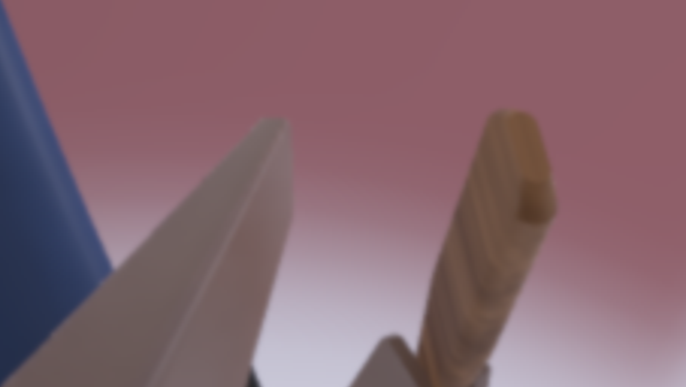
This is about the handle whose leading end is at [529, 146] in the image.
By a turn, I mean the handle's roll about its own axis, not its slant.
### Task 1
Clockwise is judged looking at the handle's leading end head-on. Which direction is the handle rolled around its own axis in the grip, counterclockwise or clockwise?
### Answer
clockwise
